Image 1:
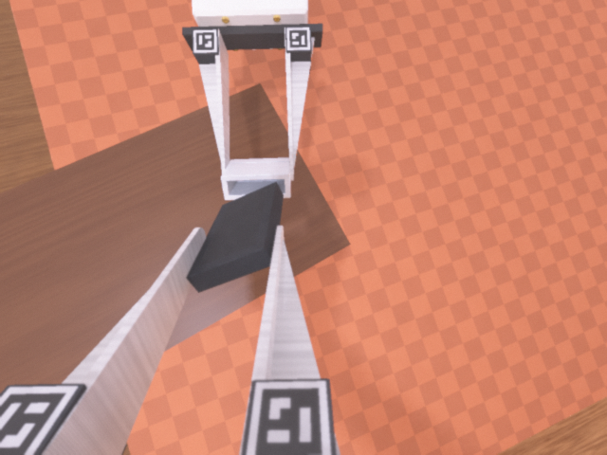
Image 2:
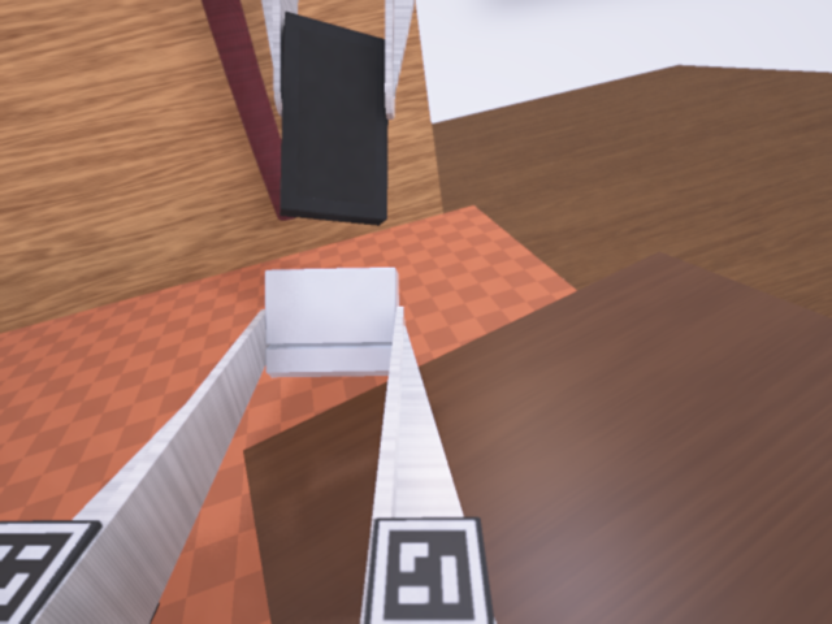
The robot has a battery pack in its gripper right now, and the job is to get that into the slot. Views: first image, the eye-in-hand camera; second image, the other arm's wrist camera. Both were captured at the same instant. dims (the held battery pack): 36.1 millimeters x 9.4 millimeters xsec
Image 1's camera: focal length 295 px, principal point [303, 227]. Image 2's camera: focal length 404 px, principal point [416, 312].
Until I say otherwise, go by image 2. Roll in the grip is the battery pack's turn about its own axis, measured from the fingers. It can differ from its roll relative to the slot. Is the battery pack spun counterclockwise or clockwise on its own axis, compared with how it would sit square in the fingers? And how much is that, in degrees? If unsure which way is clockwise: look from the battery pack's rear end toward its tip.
23 deg counterclockwise

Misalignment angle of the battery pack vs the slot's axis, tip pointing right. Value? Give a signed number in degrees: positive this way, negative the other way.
-1

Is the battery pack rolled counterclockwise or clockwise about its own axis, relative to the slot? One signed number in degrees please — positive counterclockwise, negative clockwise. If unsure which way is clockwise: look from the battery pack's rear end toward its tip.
23

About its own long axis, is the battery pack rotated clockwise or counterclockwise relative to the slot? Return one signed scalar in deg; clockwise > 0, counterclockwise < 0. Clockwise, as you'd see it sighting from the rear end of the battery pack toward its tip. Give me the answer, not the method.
-23

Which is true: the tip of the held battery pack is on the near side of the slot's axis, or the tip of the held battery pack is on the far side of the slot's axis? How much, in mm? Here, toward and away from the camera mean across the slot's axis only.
0 mm
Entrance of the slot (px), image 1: [256, 187]
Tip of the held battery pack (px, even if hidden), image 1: [252, 199]
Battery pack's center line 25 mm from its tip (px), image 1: [246, 220]
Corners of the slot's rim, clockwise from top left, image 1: [226, 181], [284, 179], [285, 193], [229, 195]
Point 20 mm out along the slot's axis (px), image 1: [252, 200]
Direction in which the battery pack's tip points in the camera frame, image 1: [-0.01, -0.51, 0.86]
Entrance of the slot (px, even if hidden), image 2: [335, 271]
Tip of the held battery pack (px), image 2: [334, 218]
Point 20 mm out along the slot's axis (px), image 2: [334, 215]
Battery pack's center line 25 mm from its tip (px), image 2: [335, 148]
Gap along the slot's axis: 19 mm
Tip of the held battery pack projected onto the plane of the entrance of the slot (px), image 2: [335, 271]
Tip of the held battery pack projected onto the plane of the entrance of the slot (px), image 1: [256, 187]
